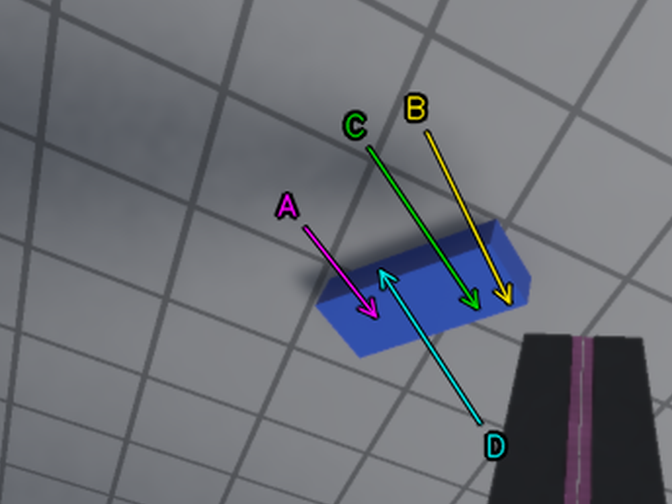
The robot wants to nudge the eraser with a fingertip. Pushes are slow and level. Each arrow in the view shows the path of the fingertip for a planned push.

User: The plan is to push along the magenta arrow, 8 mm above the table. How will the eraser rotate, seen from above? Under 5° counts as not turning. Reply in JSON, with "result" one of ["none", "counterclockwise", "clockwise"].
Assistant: {"result": "counterclockwise"}
